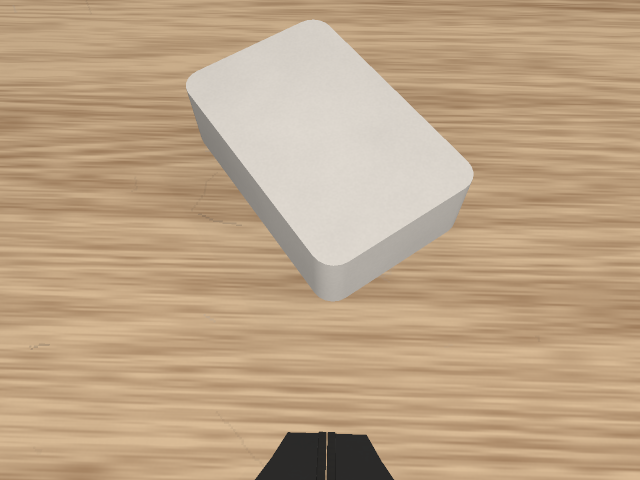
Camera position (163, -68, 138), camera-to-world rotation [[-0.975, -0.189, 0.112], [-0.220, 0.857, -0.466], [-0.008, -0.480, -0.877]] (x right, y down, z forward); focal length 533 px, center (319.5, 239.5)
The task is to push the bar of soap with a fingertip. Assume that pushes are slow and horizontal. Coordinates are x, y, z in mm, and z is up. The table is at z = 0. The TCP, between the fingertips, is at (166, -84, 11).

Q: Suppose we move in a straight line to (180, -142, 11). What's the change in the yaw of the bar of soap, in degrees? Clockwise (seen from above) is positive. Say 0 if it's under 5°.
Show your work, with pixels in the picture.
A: The push goes from (326, 448) to (323, 217).
In the picture, it goes mostly up.
The center of mass is at (322, 150).
The push's line passes through the center of mass.
Pushing up, through the center of mass, slides it with almost no turn.
Answer: 0

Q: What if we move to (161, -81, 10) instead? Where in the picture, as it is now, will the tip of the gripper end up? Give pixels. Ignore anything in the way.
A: (346, 465)

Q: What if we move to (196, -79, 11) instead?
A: (189, 440)
